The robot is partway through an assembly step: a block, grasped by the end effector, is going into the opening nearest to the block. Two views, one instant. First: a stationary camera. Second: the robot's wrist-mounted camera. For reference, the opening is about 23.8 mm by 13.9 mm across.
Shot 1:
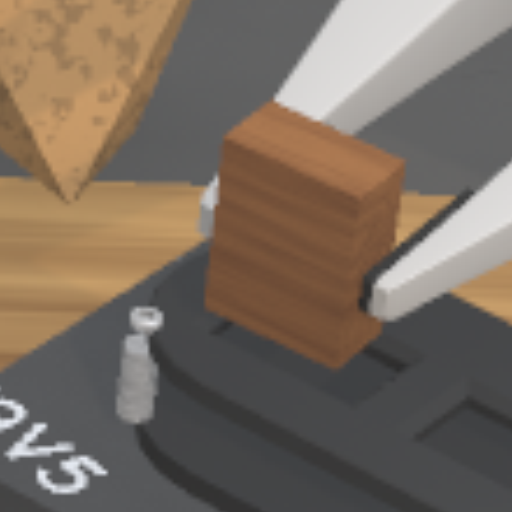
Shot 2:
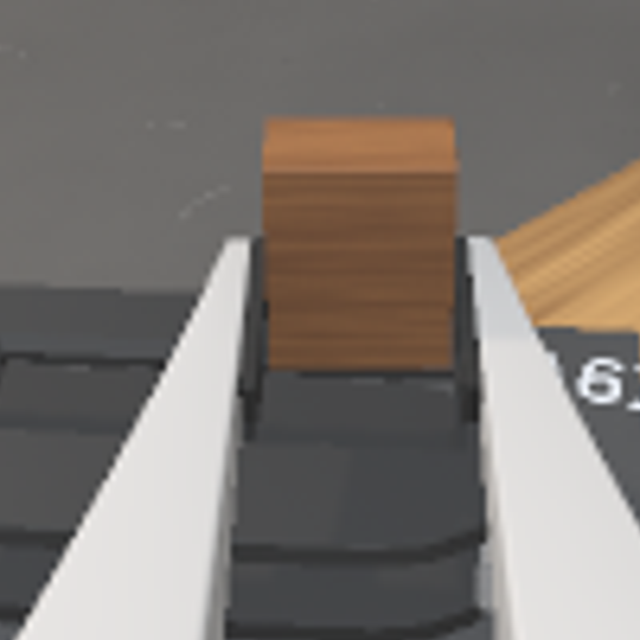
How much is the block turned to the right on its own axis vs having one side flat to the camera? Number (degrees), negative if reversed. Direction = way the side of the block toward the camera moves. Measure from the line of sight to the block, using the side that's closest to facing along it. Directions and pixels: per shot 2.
0
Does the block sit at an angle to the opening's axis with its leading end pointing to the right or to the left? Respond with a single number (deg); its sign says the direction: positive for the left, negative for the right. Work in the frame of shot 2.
0
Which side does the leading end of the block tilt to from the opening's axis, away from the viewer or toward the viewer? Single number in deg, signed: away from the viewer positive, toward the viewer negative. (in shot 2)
-3
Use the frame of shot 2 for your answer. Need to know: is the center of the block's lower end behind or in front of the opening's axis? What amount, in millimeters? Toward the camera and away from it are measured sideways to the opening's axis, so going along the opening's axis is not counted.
behind, 4.5 mm
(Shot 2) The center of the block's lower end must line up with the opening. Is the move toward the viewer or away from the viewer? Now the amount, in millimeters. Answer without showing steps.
toward, 4.5 mm
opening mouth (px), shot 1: (309,339)
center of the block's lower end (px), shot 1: (292,320)
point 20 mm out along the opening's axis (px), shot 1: (329,214)
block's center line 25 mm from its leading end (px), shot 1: (312,166)
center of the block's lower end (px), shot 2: (360,340)
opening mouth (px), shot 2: (355,396)
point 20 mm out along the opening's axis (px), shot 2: (354,266)
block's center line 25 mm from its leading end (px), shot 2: (359,164)
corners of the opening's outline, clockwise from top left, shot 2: (262,353), (454,360), (453,440), (250,432)
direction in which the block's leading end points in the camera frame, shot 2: [0.02, 0.85, 0.53]
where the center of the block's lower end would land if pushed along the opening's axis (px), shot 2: (360,370)
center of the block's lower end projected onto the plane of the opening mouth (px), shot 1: (287,351)
